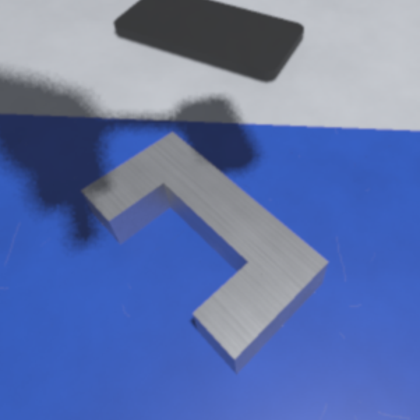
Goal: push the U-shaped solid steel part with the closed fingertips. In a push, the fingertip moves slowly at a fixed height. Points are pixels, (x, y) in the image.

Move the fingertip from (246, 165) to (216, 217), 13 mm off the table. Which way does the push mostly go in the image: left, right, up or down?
down

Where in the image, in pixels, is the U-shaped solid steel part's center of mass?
(208, 229)

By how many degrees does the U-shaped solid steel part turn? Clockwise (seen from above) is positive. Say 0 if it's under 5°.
0
